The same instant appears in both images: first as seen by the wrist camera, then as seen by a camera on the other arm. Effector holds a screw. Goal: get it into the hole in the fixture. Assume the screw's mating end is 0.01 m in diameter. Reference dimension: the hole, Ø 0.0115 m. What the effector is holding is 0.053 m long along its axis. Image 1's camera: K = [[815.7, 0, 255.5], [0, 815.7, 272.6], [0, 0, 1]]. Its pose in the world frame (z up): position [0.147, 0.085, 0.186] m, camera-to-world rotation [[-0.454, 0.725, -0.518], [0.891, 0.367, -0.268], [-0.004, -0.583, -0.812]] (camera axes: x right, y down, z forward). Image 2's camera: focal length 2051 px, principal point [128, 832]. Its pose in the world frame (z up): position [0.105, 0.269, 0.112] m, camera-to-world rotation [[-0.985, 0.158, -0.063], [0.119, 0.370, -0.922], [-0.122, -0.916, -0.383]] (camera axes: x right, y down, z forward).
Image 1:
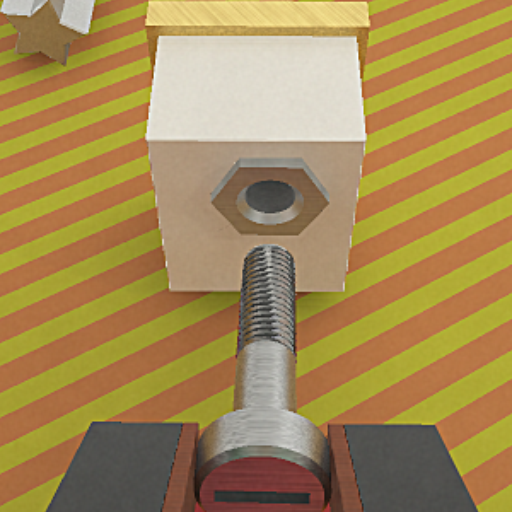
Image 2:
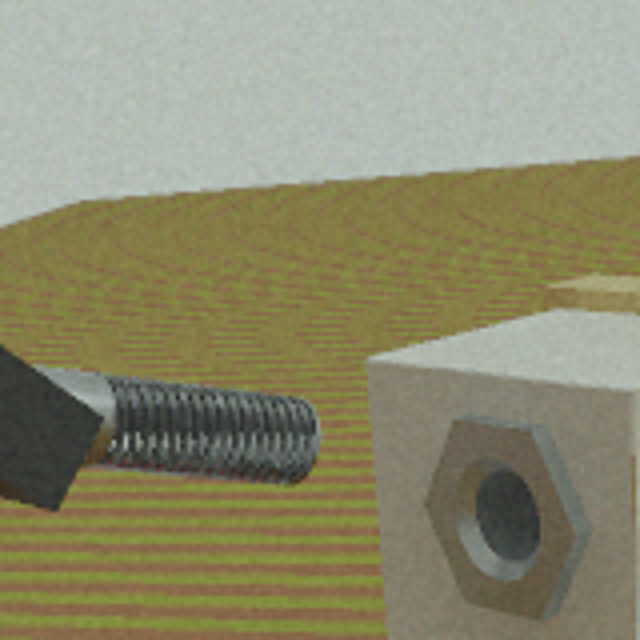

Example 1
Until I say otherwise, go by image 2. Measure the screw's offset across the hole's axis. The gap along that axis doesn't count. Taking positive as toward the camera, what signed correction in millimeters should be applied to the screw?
-4.4 mm

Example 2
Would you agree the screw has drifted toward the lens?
Yes

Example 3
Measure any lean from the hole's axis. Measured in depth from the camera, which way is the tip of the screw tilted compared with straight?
Away from the camera

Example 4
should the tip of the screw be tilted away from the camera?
no

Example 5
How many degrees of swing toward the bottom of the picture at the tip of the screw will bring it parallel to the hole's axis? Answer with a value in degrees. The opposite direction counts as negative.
-17

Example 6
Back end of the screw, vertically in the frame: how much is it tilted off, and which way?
17°, up

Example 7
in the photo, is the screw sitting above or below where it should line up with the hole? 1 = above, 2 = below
1

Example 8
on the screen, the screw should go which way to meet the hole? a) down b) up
a
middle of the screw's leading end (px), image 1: [269, 263]
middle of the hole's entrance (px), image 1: [270, 203]
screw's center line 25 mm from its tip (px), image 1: [266, 355]
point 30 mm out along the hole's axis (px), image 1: [270, 316]
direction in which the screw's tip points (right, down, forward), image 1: [0.03, -0.61, 0.80]
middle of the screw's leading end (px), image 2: [295, 442]
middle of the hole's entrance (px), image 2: [496, 520]
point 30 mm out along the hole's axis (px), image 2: [299, 582]
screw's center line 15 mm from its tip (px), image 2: [184, 430]
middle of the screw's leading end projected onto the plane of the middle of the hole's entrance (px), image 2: [487, 389]
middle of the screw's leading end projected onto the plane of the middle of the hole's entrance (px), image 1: [269, 153]
